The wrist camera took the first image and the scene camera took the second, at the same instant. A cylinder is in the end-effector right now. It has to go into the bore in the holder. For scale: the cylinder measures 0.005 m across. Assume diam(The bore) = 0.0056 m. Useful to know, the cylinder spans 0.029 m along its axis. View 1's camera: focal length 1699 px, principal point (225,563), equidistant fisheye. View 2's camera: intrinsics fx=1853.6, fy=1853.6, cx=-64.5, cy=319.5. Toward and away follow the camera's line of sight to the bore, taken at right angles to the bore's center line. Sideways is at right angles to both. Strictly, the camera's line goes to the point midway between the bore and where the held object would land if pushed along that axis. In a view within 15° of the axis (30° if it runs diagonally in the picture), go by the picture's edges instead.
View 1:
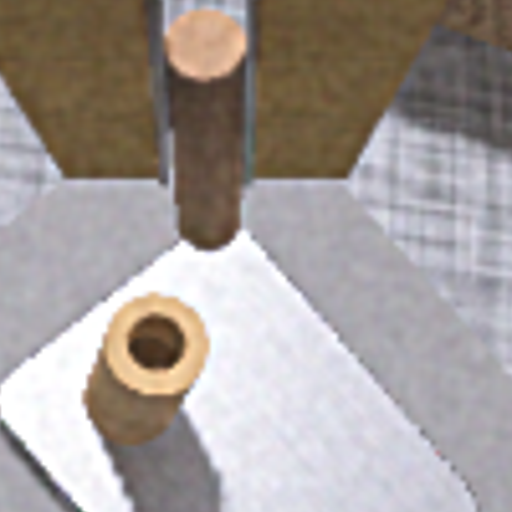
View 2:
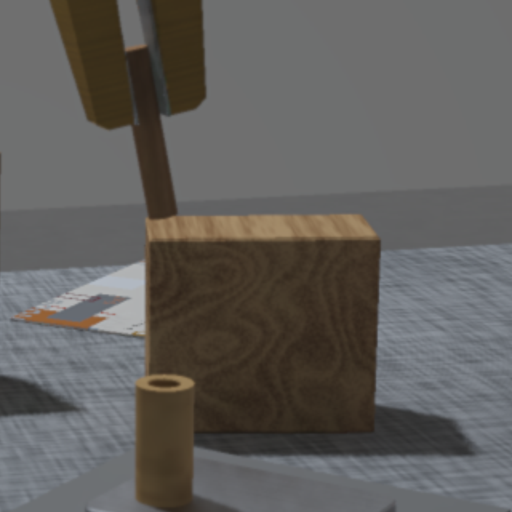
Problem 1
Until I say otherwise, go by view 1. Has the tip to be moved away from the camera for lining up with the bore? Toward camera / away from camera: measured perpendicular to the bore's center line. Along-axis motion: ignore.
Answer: no
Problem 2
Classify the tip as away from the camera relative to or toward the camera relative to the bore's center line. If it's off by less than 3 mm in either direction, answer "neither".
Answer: neither
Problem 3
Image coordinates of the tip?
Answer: (209,222)
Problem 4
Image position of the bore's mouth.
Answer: (157,343)
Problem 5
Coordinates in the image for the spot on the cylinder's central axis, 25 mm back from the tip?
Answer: (205,70)
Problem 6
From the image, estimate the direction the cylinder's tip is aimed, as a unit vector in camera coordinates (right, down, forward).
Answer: [0.00, 0.20, 0.98]
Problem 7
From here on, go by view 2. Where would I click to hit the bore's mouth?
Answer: (164,382)
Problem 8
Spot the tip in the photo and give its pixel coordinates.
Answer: (163,216)
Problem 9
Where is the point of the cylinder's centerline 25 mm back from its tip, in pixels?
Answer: (136,70)
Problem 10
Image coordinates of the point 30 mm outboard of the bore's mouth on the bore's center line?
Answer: (165,210)
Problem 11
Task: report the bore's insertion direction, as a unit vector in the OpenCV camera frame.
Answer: [0.02, 0.97, 0.25]
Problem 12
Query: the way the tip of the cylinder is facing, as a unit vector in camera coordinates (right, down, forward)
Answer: [0.21, 0.95, 0.24]
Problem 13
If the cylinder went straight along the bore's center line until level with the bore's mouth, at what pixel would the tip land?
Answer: (162,380)
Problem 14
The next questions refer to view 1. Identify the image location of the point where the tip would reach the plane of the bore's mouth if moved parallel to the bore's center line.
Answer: (157,329)
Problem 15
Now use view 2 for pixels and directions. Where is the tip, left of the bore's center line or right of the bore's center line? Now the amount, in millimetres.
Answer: left, 0.4 mm
